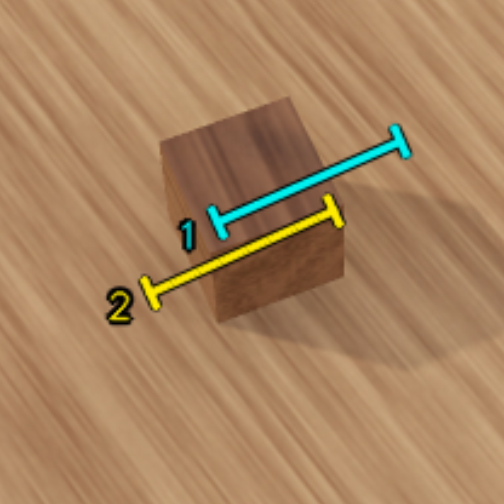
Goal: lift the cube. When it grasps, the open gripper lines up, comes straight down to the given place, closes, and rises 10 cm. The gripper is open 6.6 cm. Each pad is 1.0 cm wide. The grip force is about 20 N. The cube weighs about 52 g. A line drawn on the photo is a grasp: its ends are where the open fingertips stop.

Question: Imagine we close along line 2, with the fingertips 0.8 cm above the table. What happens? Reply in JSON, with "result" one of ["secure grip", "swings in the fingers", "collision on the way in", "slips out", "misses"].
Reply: {"result": "secure grip"}
